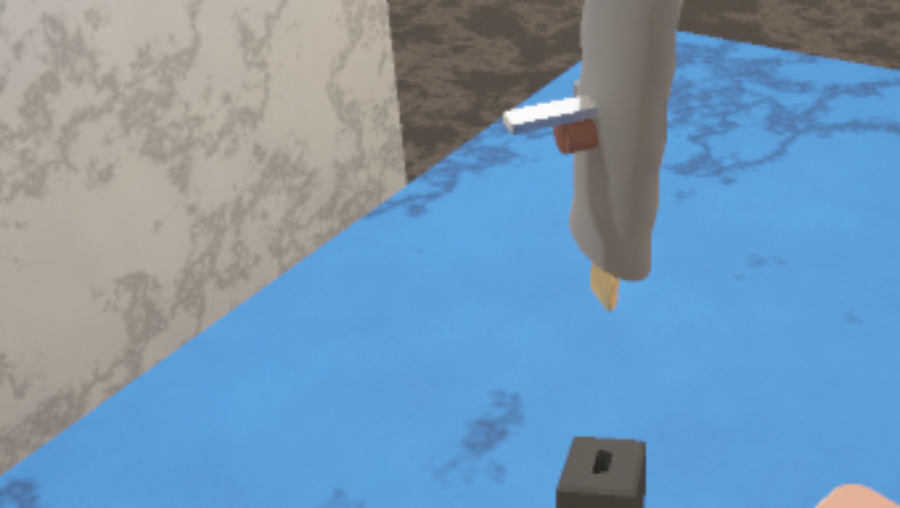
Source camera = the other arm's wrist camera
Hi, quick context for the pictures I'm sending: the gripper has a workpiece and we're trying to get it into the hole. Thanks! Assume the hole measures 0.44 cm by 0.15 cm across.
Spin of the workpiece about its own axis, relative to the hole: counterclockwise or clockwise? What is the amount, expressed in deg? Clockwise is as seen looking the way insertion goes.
Hard to tell from this view: somewhere between 25 deg counterclockwise and 53 deg counterclockwise. I'd look again from closer, or from another side.
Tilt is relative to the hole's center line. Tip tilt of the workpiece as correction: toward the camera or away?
As correction, the tip should be tilted 21° toward the camera.
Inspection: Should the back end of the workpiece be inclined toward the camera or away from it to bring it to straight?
The back end should be inclined 21° away from the camera.
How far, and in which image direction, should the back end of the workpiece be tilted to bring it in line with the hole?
4° to the left
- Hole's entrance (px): (602, 461)
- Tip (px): (603, 300)
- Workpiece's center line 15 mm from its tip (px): (616, 157)
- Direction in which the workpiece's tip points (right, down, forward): [-0.06, 0.79, 0.61]
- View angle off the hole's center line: 61 deg
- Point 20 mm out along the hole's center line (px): (604, 254)
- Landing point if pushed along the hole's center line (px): (602, 461)
